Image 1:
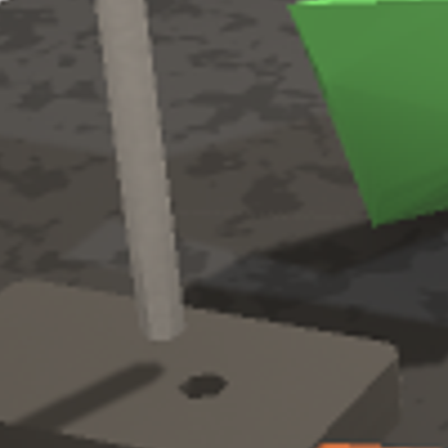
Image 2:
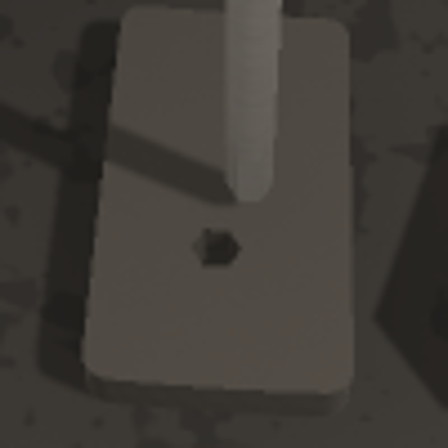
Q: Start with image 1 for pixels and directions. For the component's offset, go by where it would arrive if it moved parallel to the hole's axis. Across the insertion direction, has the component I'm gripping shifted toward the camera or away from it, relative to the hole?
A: It has shifted away from the camera.

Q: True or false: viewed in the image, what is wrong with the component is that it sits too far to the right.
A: False

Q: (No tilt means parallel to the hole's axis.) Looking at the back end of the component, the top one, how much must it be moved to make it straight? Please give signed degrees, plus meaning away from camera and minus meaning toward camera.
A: +1.6°

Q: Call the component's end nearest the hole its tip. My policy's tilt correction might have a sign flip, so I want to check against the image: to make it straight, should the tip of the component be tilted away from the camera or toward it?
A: The tip should be tilted toward the camera.

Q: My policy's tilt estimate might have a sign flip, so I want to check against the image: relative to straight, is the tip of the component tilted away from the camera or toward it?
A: The tip is tilted away from the camera.
